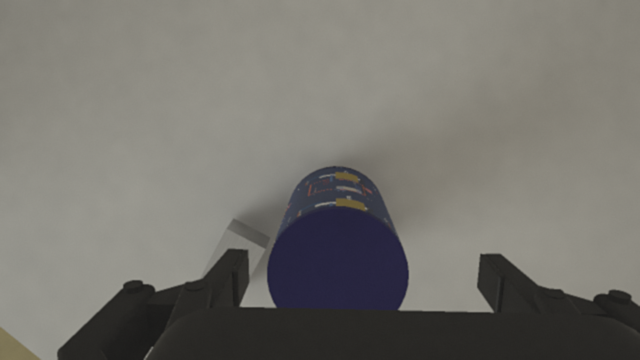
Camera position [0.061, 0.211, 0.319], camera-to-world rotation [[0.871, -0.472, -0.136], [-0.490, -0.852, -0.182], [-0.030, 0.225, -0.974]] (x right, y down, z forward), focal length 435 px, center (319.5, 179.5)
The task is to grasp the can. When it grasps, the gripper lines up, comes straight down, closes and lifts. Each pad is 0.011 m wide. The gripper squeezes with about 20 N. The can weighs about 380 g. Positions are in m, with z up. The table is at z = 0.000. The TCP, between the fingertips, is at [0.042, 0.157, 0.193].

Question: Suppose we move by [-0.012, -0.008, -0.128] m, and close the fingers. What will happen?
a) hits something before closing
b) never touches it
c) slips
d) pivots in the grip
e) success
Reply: c

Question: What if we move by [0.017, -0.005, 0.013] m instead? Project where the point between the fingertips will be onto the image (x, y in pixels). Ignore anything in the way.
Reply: [429, 274]

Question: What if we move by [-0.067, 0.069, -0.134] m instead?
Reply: [195, 129]

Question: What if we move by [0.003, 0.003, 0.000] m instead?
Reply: [365, 255]

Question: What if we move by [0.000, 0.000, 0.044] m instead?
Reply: [376, 356]

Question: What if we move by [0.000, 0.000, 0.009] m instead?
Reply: [364, 281]

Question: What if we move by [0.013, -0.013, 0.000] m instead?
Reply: [418, 282]

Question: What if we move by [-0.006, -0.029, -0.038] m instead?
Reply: [375, 292]

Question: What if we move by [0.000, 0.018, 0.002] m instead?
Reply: [334, 221]
